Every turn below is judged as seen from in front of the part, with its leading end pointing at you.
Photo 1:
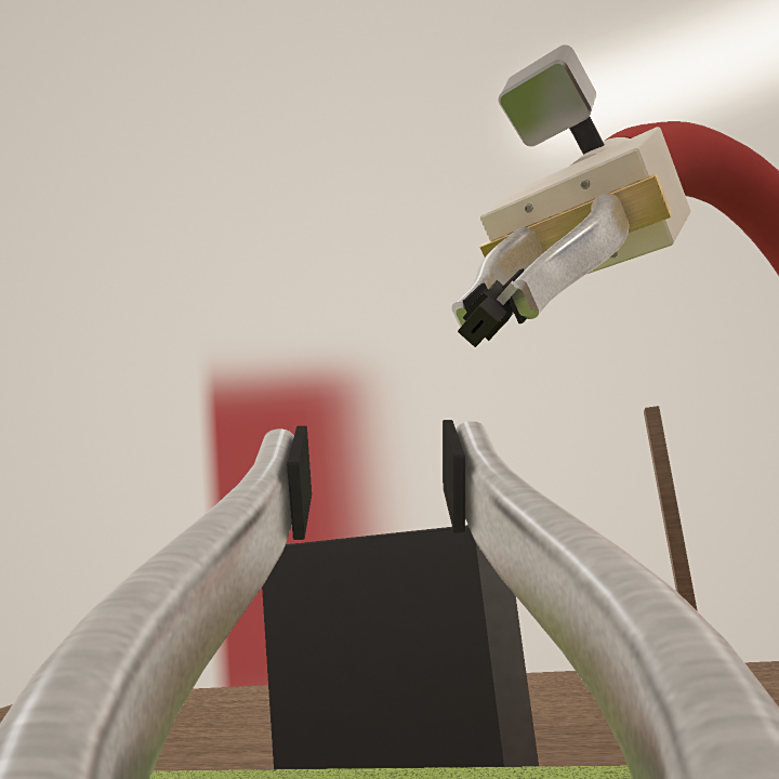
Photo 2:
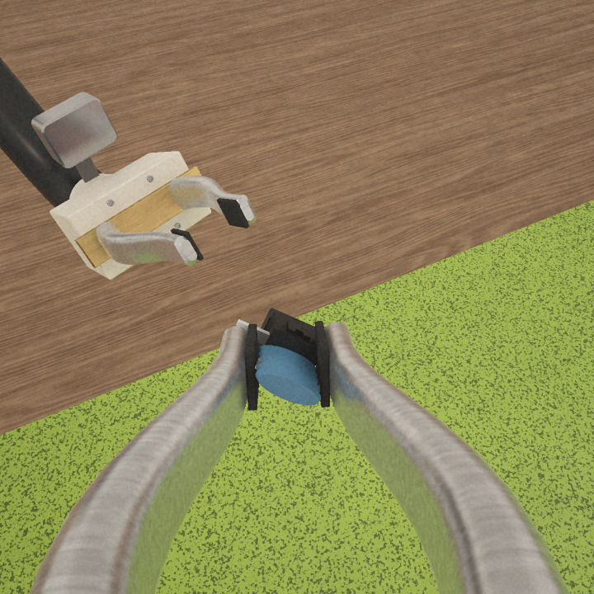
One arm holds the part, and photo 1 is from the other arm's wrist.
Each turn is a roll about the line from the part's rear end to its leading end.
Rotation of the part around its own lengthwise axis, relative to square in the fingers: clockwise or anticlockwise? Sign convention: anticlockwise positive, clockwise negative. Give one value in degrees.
27
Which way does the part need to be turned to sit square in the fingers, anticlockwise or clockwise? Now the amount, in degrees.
Clockwise, 27 deg
